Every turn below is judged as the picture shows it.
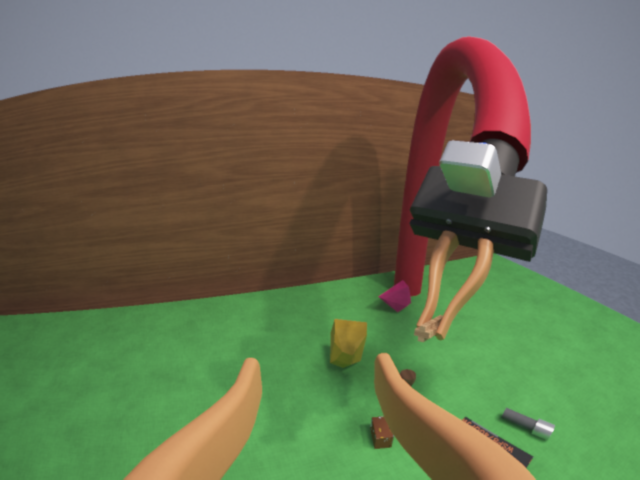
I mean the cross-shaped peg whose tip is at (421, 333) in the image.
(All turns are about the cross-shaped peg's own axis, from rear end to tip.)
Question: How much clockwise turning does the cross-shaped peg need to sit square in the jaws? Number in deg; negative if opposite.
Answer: 6
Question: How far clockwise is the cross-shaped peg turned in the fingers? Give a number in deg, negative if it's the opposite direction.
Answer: -6
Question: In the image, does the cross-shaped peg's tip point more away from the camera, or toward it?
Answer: Toward
